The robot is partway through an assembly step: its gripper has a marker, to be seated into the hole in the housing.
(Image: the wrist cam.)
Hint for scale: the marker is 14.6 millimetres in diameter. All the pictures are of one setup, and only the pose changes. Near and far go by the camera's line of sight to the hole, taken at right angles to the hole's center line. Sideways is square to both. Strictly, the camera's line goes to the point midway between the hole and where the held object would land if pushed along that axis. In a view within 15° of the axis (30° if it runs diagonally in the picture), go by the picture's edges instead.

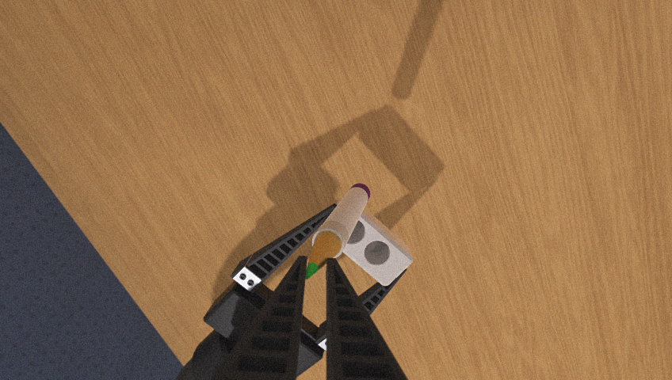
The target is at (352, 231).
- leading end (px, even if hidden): (359, 193)
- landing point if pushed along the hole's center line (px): (359, 192)

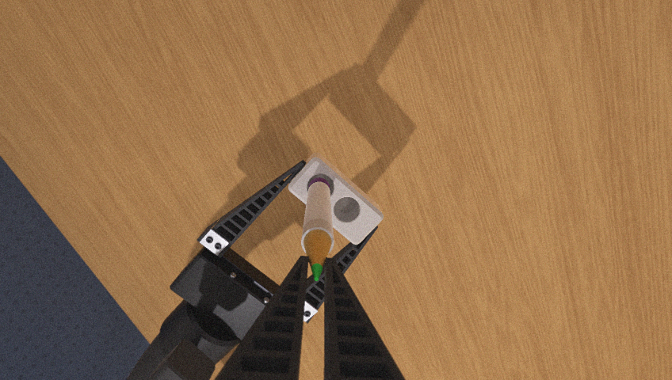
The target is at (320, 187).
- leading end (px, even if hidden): (319, 187)
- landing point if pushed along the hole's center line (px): (319, 186)

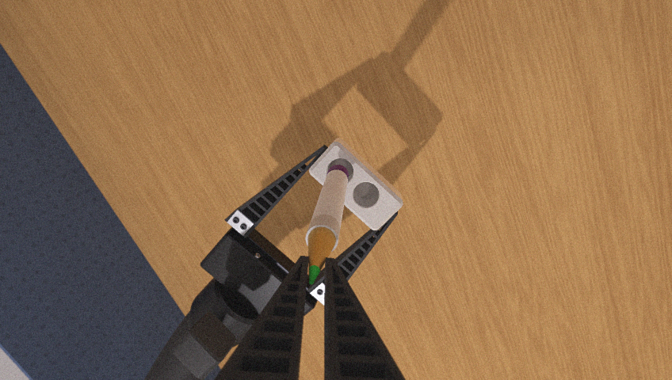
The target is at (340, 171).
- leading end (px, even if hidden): (338, 174)
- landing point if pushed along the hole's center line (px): (339, 171)

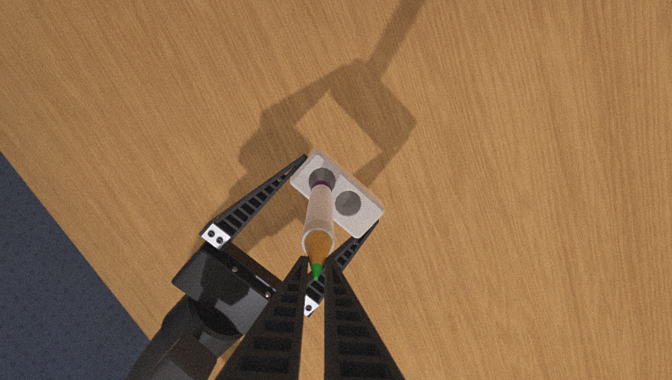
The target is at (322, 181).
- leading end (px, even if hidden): (321, 190)
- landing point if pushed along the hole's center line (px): (321, 188)

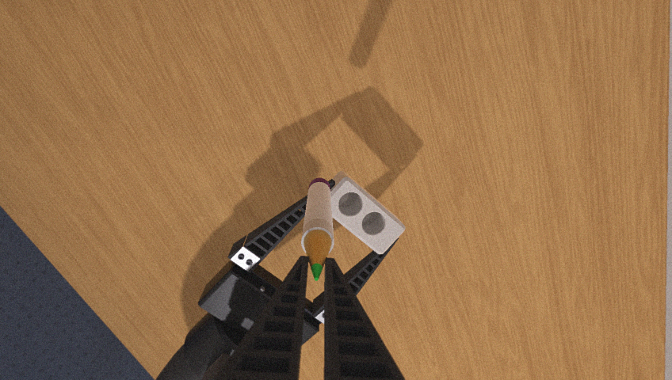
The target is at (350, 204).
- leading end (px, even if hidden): (319, 187)
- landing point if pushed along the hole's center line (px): (316, 181)
